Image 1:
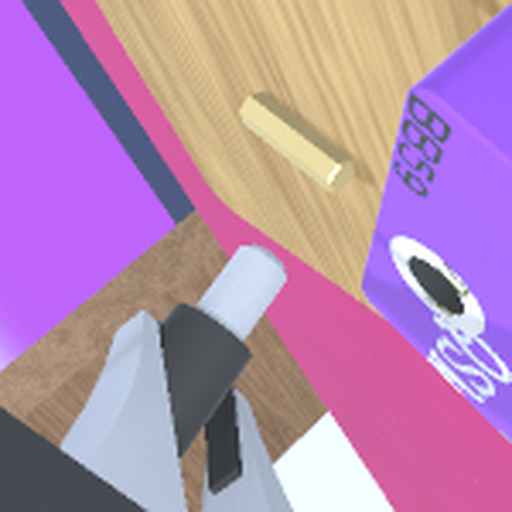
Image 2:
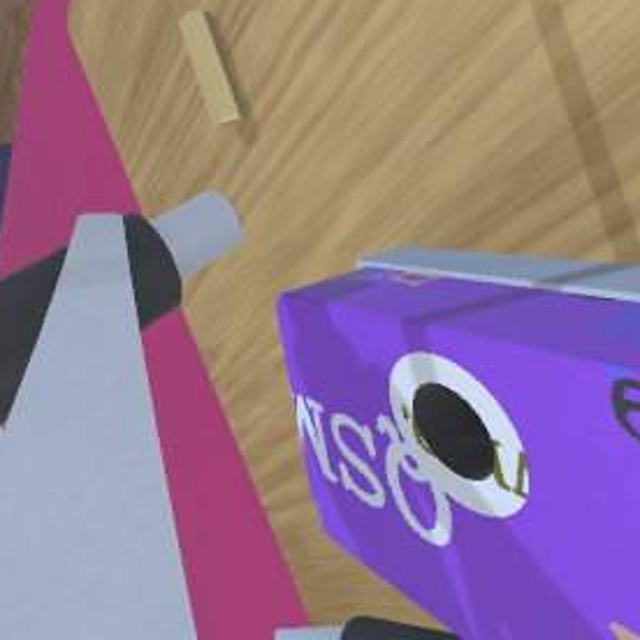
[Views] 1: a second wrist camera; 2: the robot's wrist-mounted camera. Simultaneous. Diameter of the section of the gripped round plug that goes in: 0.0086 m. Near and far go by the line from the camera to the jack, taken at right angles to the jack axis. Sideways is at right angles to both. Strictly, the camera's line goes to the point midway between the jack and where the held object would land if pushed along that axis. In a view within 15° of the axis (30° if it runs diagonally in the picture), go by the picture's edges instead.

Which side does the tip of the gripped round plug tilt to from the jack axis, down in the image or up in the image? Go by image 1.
Up
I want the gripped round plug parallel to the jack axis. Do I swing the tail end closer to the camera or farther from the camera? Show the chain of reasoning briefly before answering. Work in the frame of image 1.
If it were straight, the gripped round plug would be seen about 78° from end-on
It's seen about 71° from end-on
Its tail end leans 78 - 71 = 7° closer to the camera, so its tip points farther from the camera
=> Farther
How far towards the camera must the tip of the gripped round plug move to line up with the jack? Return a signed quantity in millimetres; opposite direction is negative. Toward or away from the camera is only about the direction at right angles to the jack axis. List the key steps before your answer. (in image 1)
Image 1: tip at (267, 257), jack at (436, 285)
Image 2: tip at (226, 214), jack at (451, 429)
Let g be the gap along the axis, d the offset away from image 1's camera, and s the offset downward in image 1
s ≈ -17.6 mm
In image 1 it looks 15.3 mm out along the axis: 0.95 g + 0.32 d + 0.03 s = 15.3
In image 2 it looks -32.7 mm across the axis (down is positive): -0.74 d + 0.67 s = -32.7
Solving: g = 7.1 mm, d = 28.3 mm
=> 28.3
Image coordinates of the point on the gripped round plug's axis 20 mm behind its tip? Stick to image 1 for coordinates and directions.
(189, 364)
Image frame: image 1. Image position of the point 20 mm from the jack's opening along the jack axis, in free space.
(312, 400)
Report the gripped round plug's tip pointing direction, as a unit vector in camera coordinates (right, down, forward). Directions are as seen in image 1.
[0.55, -0.77, 0.32]
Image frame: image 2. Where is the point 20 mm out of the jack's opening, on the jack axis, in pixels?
(302, 509)
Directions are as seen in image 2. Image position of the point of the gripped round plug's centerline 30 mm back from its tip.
(39, 324)
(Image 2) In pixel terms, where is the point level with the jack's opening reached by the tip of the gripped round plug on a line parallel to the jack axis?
(266, 205)
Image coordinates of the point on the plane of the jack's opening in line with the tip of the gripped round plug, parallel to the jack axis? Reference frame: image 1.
(301, 227)
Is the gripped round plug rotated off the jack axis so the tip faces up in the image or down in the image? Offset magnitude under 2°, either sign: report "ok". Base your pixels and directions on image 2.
Up
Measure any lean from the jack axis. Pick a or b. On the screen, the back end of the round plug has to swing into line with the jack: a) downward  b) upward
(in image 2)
b
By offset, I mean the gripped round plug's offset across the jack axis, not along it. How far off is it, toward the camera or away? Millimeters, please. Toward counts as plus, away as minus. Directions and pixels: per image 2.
-14.5 mm
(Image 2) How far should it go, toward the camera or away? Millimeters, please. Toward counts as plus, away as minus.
+14.5 mm
